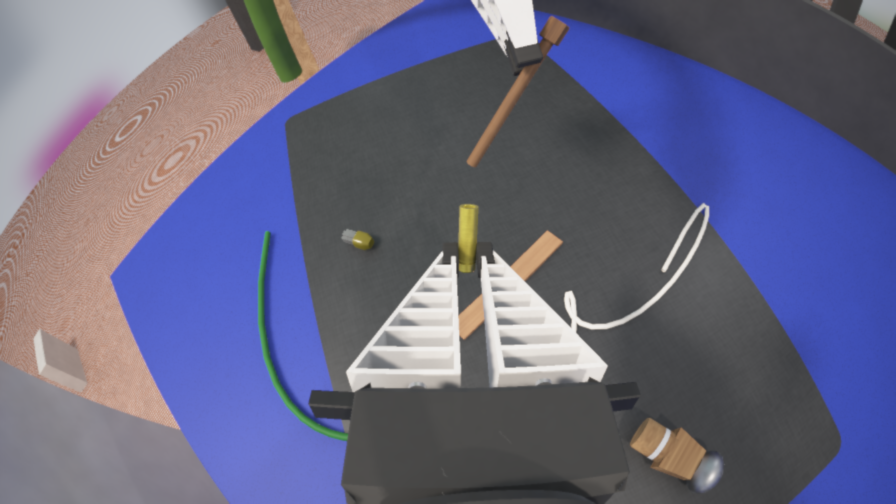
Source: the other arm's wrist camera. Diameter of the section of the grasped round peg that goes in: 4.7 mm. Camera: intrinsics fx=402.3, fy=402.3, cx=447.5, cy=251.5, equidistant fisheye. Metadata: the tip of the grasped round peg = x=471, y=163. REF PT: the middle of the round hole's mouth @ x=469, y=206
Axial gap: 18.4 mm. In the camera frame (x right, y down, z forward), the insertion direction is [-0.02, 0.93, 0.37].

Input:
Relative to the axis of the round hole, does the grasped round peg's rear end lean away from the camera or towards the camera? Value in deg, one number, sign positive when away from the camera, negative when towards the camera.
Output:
-16
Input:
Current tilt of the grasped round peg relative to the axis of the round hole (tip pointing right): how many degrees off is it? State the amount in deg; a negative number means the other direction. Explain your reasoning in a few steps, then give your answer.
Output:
Tip at x=471, y=163
50 mm back along its center line: x=536, y=59
If it were straight, that would be at x=475, y=41
The difference has a component of 59.4 px right
At about 2.64 px/mm, that's 59.4 / 2.64 = 22.5 mm
Its rear end leans asin(22.5 / 50) = 27° that way, so its tip points left
So: -27
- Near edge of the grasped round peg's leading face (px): x=471, y=165
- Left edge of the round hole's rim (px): x=463, y=206
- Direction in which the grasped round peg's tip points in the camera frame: [-0.45, 0.69, 0.57]
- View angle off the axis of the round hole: 75°
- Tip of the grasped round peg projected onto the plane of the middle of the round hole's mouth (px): x=470, y=207
